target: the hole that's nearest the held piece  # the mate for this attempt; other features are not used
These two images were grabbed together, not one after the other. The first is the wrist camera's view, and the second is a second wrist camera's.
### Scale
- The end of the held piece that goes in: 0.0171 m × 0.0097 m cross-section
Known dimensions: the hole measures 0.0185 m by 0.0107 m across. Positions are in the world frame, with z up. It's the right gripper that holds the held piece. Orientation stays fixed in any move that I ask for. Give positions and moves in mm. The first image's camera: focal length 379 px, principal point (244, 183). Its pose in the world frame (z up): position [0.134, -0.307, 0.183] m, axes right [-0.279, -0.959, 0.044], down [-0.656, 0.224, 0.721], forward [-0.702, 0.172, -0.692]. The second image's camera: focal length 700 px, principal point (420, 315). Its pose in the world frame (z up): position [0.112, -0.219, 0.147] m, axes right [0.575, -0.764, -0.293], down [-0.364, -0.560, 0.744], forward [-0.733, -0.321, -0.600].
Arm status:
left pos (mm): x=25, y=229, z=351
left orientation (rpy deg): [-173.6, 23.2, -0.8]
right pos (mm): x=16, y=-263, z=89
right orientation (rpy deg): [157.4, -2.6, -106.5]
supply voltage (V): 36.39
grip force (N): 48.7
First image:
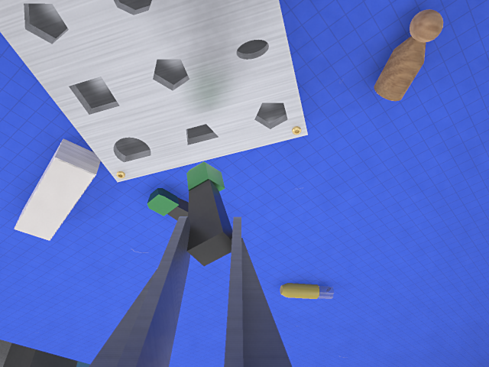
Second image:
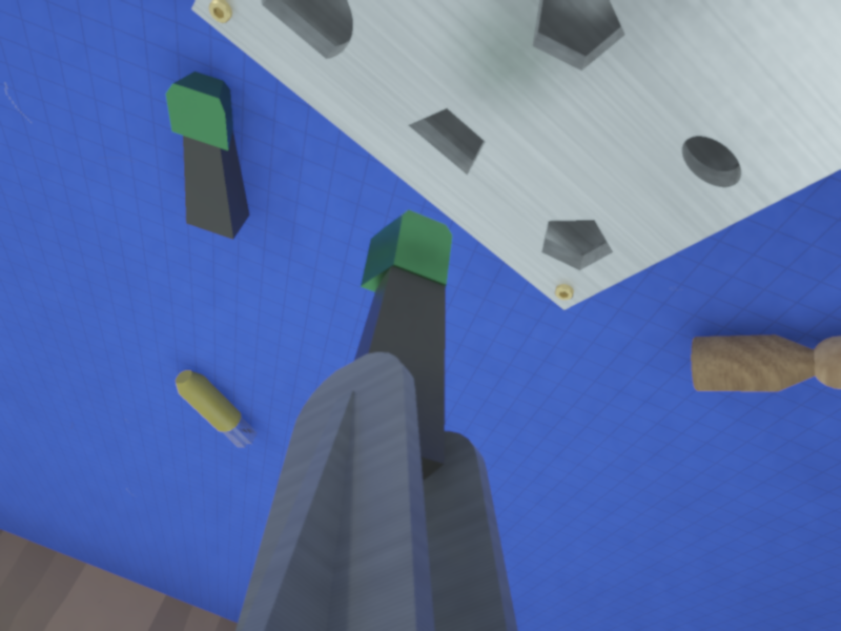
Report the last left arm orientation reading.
[-173.6, 23.2, -0.8]
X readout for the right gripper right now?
16 mm
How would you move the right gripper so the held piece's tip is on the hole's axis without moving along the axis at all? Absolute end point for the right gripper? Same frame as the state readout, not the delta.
x=16, y=-261, z=89
